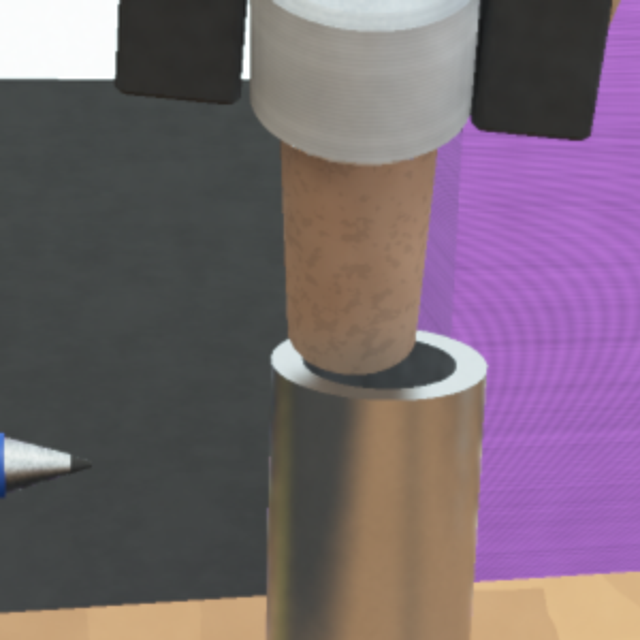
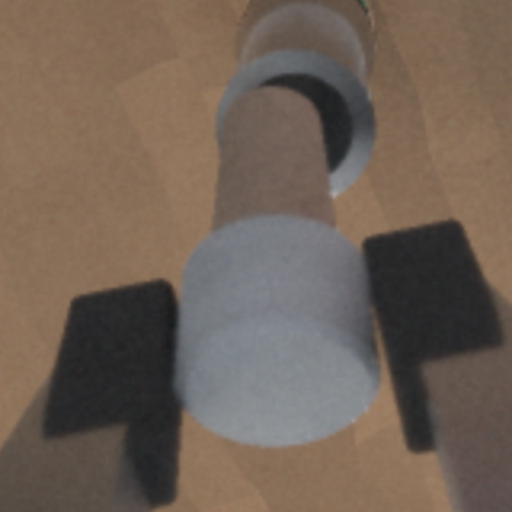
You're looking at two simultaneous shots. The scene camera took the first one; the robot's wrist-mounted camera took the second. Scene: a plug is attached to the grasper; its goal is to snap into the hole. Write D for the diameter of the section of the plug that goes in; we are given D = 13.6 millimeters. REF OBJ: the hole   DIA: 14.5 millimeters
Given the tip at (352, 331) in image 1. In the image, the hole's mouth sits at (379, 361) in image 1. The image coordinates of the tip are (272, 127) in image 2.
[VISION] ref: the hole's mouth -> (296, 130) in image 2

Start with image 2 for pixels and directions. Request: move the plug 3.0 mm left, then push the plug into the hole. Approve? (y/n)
No. That move goes the wrong way. Swing the plug's rear end 7° left and 21° towards the camera, pivoting on its tip. Shift the plug 3.0 mm right. Then push it straight in.
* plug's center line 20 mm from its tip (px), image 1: (358, 159)
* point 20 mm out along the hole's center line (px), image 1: (388, 154)
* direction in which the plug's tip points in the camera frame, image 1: [-0.10, 0.70, 0.71]
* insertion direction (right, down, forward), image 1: [-0.07, 0.91, 0.40]
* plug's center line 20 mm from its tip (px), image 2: (275, 238)
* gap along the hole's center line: 2.4 mm
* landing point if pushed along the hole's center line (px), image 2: (273, 122)
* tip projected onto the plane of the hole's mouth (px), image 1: (351, 355)
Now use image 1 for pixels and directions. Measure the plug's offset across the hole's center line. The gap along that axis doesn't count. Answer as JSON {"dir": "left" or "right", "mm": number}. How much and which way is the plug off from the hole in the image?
{"dir": "left", "mm": 2.7}
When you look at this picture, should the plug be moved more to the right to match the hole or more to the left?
right
